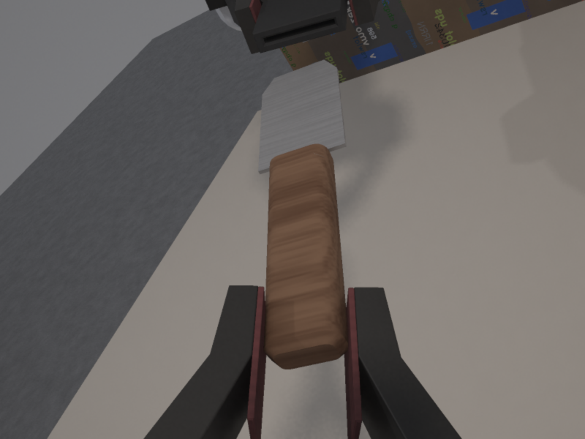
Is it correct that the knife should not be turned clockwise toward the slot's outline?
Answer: No

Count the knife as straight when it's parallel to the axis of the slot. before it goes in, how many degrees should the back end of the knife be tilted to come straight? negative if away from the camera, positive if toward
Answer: +3°

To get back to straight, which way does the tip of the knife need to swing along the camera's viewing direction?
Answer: Away from the camera

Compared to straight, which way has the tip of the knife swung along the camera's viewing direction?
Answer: Toward the camera

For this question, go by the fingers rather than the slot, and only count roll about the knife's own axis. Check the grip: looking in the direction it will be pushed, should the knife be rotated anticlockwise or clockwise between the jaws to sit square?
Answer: It should be rotated clockwise between the jaws.

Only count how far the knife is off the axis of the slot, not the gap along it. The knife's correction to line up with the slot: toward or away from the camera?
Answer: Toward

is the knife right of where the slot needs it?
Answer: yes

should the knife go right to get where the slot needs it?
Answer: no

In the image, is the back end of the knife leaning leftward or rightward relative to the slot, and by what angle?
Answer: Rightward, 6°

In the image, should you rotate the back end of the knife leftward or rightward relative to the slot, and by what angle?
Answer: Leftward, 6°

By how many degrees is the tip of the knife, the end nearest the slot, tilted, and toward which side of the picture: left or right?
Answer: 6° to the left
